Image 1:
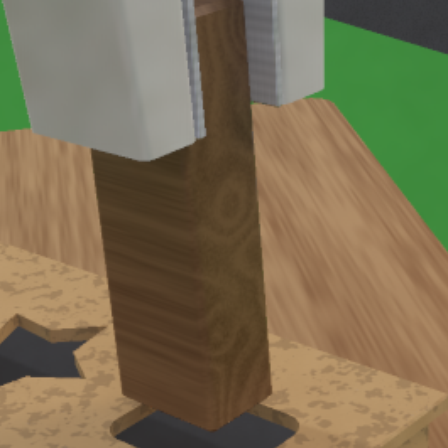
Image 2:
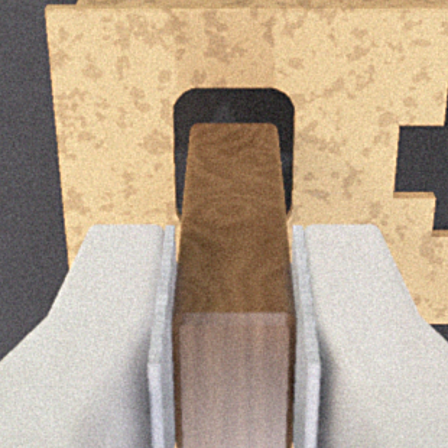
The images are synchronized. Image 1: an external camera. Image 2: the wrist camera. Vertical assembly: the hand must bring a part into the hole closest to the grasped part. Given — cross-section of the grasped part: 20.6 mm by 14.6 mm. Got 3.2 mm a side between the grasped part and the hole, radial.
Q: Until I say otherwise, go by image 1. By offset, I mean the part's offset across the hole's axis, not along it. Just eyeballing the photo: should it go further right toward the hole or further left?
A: It should go further right.
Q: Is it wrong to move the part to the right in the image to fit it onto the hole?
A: No
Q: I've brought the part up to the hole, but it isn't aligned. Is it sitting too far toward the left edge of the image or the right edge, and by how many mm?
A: The left edge, 0.6 mm
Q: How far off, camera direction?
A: 0.6 mm too far from the camera.
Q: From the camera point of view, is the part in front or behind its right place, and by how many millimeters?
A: Behind, 0.6 mm
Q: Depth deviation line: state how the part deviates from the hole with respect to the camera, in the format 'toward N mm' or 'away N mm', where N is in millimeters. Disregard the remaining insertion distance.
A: away 0.6 mm
